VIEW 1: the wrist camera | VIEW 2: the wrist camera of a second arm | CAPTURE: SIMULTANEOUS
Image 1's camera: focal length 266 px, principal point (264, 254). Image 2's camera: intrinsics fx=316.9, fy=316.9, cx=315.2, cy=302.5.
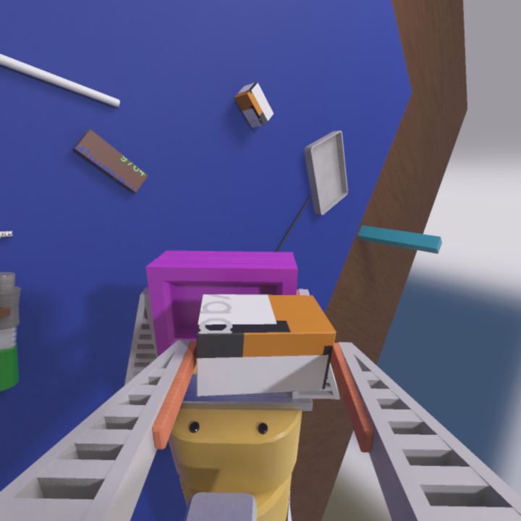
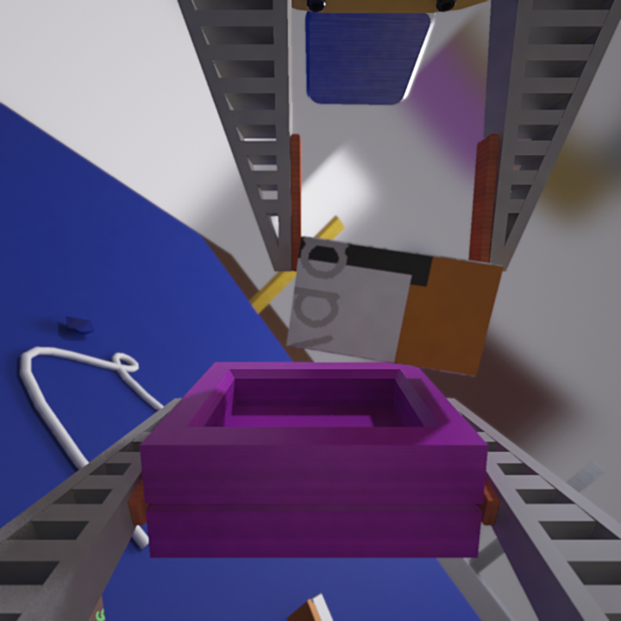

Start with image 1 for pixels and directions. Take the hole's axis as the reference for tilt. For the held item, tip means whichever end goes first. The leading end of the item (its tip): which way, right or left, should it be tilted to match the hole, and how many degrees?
Right, 8.5°
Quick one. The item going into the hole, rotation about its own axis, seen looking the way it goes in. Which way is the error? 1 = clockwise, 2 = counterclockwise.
1
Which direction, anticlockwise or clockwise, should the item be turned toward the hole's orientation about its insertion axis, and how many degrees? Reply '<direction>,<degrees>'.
anticlockwise,4.0
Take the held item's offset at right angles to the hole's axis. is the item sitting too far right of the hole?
yes
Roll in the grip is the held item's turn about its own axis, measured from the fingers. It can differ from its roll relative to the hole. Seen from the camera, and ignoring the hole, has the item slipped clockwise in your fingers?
Yes
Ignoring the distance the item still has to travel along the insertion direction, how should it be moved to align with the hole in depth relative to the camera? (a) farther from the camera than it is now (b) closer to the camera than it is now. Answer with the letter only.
a
